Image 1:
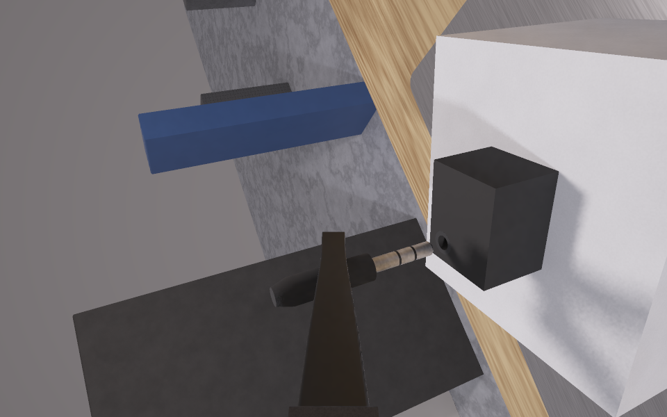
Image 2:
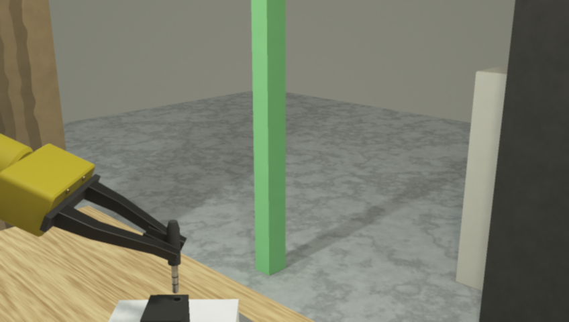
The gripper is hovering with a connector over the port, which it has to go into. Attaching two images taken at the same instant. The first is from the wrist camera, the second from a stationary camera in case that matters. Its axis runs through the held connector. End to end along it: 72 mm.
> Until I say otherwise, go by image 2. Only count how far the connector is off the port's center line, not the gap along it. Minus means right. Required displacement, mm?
-1.2 mm

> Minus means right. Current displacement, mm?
1.2 mm
